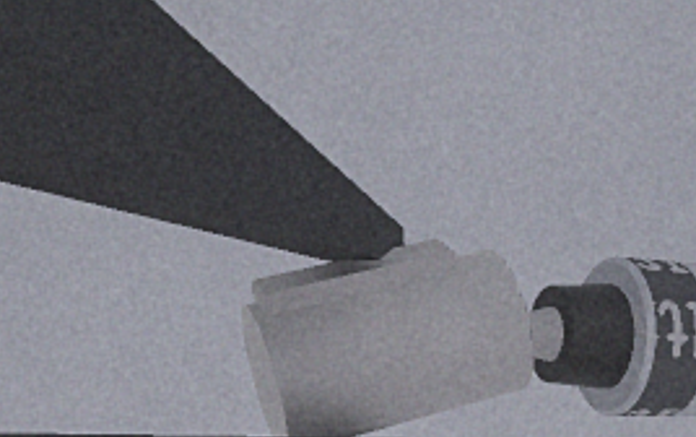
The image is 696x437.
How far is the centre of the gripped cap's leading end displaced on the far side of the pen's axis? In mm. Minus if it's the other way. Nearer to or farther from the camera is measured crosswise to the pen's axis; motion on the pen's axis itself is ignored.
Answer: -5
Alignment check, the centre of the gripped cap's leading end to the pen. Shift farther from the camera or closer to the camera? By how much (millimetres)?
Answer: Farther, 5 mm
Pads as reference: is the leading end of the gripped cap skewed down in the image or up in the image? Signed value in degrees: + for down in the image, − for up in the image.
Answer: -15.8
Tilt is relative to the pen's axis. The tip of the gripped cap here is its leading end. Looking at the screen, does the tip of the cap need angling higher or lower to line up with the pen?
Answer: Lower
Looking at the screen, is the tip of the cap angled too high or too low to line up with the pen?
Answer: Too high
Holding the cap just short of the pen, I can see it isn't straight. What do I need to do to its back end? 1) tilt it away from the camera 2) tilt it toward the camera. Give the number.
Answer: 2
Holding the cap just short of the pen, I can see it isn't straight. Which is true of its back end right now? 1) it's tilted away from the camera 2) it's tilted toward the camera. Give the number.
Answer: 1
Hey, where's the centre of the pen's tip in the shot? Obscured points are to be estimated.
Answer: [510, 332]
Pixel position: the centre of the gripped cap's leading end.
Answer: [505, 319]
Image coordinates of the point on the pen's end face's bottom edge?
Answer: [510, 348]
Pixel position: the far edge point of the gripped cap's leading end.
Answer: [482, 316]
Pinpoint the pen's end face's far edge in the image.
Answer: [503, 332]
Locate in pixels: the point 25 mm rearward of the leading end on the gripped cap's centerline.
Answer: [301, 371]
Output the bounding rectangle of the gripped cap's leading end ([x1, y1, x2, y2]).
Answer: [477, 248, 535, 389]
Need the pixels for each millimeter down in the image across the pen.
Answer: 8.0
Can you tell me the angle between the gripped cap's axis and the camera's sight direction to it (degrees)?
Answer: 71.3°
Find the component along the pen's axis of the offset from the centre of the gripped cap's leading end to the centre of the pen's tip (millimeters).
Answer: 3 mm
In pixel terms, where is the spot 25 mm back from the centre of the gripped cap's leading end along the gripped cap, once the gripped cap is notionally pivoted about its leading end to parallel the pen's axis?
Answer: [301, 309]
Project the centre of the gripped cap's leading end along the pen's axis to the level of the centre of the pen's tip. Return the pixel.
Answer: [531, 320]
